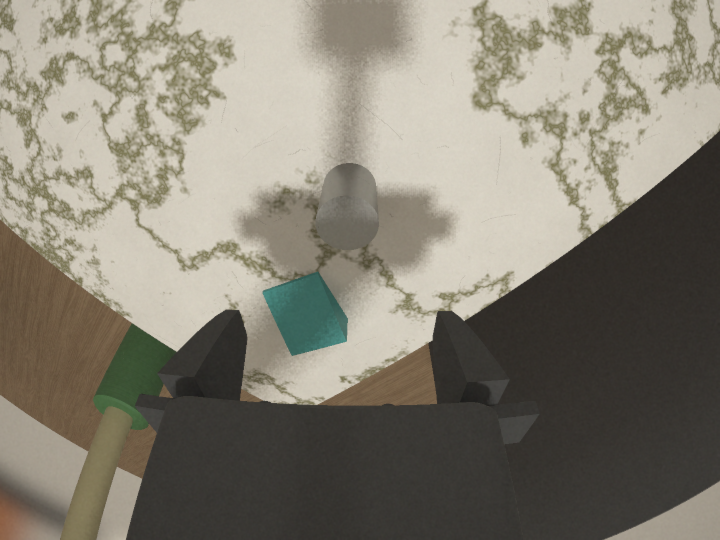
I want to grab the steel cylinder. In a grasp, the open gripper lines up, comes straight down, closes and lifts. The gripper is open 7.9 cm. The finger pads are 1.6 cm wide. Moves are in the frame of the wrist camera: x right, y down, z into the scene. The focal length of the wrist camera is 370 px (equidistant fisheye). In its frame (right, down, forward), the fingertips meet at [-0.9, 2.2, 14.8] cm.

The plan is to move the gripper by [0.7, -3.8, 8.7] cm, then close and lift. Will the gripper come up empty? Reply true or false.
true
